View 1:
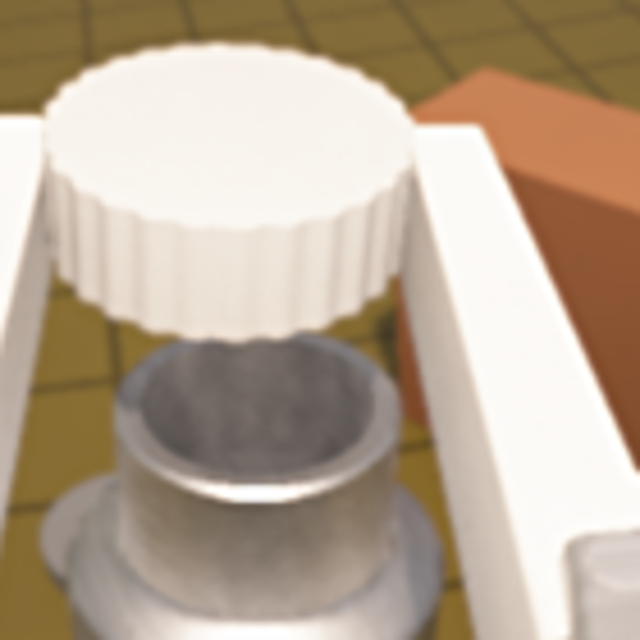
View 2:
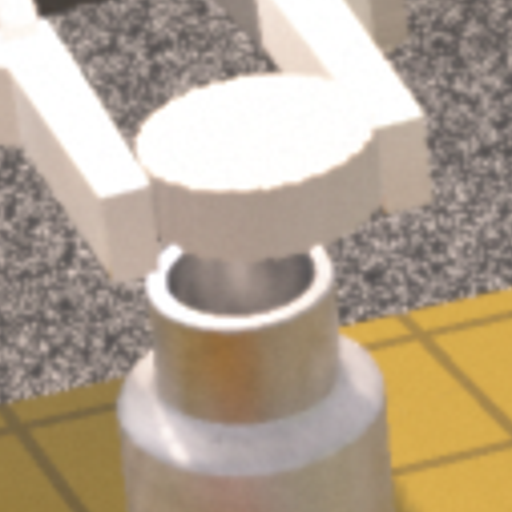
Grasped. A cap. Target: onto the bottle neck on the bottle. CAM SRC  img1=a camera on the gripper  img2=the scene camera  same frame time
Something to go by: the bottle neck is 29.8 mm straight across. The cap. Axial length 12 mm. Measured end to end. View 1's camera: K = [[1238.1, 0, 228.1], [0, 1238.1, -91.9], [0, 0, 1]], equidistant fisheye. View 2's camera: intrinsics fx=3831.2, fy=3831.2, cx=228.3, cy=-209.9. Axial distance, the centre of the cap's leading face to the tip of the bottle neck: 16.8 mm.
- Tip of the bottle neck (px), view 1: (257, 400)
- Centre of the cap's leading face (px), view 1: (225, 229)
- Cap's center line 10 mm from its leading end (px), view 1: (228, 145)
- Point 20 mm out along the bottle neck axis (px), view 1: (259, 236)
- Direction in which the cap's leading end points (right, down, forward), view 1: [-0.03, 0.95, 0.32]
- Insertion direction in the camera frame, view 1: [0.00, 0.97, 0.25]
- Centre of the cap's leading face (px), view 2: (265, 201)
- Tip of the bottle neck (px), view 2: (239, 275)
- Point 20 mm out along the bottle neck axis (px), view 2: (230, 166)
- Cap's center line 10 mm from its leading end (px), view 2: (257, 144)
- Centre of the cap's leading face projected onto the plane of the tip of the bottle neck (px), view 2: (273, 293)
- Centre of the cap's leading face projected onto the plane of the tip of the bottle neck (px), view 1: (226, 361)
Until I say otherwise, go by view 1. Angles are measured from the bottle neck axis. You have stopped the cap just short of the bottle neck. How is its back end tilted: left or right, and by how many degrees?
Right, 1.7°
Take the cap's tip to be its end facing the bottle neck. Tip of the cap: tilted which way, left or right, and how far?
1.7° to the left
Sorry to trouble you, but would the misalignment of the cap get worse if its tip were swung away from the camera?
Yes
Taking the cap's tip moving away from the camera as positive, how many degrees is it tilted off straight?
4.1°
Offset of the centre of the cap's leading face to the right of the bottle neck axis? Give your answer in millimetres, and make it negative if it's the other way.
-3.4
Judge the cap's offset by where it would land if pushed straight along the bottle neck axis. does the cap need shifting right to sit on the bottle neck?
yes
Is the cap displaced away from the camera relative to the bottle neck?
Yes
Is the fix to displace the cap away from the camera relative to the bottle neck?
No
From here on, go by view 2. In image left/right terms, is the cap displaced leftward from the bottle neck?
No
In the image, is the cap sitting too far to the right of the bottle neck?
Yes
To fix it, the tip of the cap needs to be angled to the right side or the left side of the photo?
It needs to be angled to the left side.
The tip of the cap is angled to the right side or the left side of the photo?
It is angled to the right side.
